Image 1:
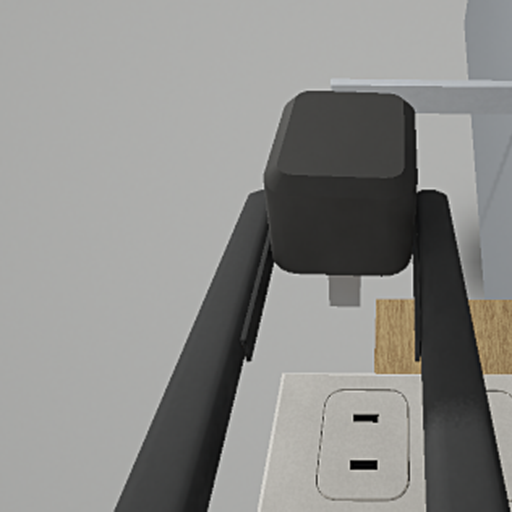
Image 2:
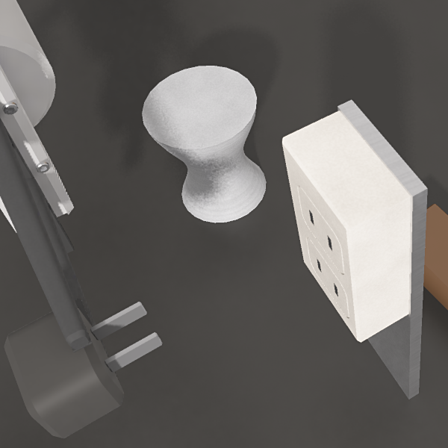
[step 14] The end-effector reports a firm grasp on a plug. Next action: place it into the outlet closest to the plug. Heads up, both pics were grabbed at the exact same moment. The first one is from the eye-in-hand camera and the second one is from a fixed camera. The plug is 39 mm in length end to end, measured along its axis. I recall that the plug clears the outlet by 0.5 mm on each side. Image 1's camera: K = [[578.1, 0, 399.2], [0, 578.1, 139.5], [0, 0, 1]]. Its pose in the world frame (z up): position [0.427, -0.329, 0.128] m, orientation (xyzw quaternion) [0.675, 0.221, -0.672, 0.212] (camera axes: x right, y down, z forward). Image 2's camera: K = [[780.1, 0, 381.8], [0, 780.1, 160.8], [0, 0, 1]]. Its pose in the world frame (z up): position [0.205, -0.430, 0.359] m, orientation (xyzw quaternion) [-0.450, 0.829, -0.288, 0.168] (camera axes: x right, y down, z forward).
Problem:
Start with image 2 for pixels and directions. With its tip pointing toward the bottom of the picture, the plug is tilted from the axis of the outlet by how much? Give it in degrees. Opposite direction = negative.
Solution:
-1

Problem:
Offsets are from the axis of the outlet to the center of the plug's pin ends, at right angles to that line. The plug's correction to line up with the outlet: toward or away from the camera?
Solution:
Away

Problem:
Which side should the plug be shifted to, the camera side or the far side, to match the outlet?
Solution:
The far side, 3.4 mm.

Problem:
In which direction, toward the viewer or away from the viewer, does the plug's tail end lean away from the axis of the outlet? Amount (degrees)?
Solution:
away, 1°

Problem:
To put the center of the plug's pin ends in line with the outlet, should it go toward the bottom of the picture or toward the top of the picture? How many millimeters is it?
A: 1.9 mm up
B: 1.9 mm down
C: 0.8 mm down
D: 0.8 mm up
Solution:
D
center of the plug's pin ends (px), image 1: (347, 281)
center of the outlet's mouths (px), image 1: (364, 440)
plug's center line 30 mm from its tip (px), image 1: (346, 171)
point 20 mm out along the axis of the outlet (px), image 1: (363, 400)
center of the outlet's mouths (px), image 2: (320, 230)
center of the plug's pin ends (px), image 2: (151, 322)
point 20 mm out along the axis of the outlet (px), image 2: (269, 257)
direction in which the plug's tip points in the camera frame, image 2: [0.84, -0.45, 0.30]
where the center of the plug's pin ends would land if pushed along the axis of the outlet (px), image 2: (323, 231)
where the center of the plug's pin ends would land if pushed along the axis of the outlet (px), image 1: (356, 431)
